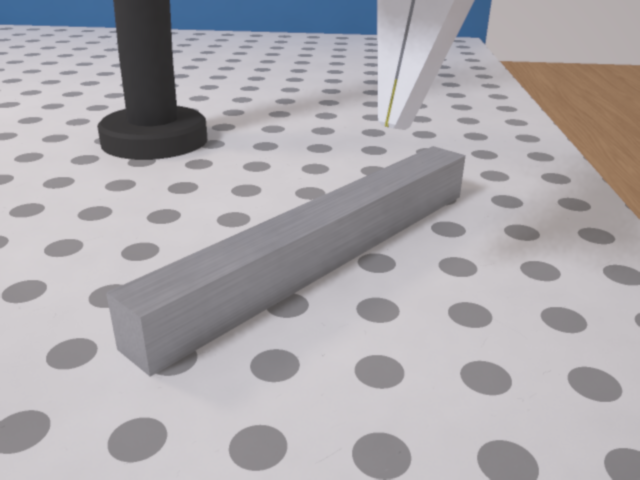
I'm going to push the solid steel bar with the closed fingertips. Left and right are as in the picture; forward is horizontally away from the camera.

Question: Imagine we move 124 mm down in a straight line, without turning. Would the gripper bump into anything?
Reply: Yes.
